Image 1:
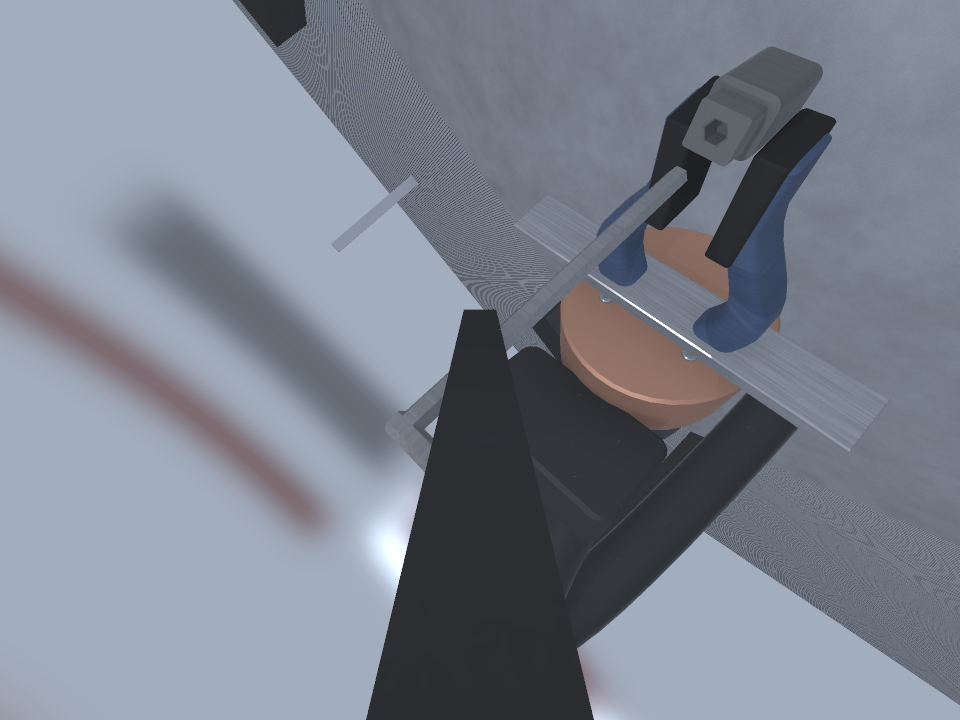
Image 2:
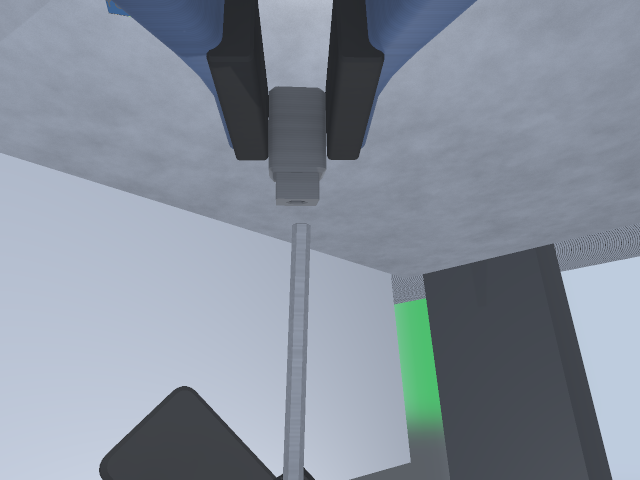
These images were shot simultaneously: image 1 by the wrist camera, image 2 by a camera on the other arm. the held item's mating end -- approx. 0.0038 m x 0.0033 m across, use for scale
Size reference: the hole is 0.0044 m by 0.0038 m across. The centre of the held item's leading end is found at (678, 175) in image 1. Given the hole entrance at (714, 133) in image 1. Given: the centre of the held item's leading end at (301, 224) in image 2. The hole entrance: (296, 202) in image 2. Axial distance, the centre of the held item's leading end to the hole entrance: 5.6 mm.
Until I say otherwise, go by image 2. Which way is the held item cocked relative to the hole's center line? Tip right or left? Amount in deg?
right, 2°

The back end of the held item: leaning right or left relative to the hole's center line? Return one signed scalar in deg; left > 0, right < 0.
2

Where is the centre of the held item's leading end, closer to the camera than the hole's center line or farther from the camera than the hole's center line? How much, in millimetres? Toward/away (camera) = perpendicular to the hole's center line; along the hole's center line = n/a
closer, 5.9 mm

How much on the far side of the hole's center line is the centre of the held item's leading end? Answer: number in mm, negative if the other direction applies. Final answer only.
-5.9

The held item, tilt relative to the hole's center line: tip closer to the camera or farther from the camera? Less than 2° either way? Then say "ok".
farther

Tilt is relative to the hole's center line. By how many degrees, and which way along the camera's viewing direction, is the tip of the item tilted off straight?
5° away from the camera
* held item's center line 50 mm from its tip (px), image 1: (490, 350)
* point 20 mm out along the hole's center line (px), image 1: (648, 181)
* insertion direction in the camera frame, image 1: [0.73, -0.58, 0.37]
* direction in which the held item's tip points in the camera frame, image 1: [0.70, -0.65, 0.31]
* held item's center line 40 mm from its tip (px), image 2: (294, 433)
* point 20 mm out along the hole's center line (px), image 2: (297, 294)
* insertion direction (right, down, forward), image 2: [-0.01, -1.00, 0.09]
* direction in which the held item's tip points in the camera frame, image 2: [0.03, -0.98, 0.18]
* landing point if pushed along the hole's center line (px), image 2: (301, 197)
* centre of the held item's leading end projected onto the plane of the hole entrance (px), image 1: (695, 163)

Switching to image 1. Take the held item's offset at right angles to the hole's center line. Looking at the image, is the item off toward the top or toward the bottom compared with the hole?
It's off toward the bottom of the image.

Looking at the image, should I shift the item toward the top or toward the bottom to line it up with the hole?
Shift it toward the top of the image.
